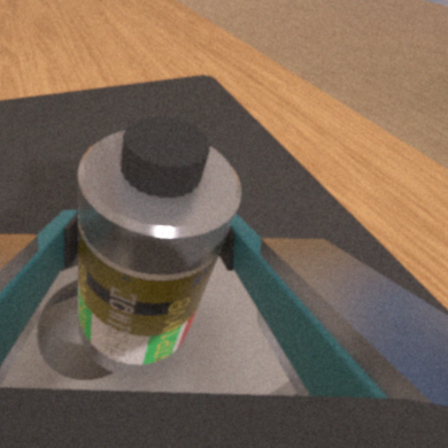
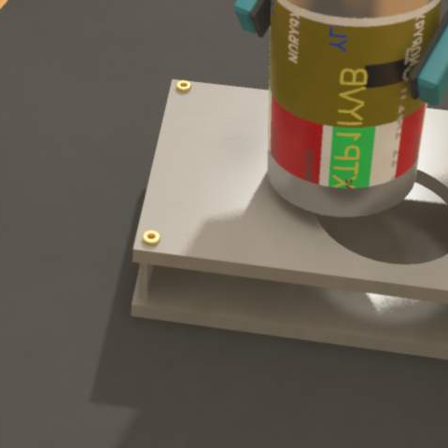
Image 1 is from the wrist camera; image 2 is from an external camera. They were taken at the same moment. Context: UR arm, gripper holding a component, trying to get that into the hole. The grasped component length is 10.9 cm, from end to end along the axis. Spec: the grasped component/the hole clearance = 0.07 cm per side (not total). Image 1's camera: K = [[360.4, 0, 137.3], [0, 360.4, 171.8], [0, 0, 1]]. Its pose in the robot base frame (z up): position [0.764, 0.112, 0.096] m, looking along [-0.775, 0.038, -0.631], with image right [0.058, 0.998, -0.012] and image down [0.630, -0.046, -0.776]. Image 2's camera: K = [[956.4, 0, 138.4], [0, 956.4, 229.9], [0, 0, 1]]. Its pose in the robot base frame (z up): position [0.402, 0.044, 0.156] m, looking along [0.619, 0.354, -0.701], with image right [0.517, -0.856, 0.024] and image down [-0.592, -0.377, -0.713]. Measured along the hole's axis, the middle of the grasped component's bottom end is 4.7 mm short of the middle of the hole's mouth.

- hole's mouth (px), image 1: (91, 322)
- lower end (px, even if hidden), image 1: (132, 320)
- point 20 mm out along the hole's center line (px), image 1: (87, 300)
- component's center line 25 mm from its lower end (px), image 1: (137, 292)
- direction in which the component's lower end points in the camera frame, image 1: [-0.11, 0.77, 0.63]
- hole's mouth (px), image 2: (388, 209)
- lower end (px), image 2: (340, 174)
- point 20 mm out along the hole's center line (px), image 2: (400, 167)
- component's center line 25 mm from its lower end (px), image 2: (345, 117)
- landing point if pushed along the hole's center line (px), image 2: (338, 184)
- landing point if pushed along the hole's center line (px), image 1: (132, 325)
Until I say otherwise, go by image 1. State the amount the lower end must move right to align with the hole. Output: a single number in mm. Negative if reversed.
-21
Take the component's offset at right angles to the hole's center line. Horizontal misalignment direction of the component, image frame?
right
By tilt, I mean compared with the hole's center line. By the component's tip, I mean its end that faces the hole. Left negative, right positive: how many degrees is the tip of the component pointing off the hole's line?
-7°
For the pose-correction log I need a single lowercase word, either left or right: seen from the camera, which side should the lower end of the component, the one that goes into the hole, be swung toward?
right
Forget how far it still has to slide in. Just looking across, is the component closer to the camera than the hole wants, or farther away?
closer
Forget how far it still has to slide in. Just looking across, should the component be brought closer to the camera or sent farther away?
farther away
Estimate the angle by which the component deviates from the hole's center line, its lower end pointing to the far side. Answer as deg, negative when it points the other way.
2
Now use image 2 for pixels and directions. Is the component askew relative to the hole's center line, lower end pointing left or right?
right
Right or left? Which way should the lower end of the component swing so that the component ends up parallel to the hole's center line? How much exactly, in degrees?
6° left
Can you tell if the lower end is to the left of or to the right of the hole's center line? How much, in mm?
20 mm left
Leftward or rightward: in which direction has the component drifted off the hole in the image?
Leftward
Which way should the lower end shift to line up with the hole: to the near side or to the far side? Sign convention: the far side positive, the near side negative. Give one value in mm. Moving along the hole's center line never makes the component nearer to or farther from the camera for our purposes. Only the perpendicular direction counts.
-7
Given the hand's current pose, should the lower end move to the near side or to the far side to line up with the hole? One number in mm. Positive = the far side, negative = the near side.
-7
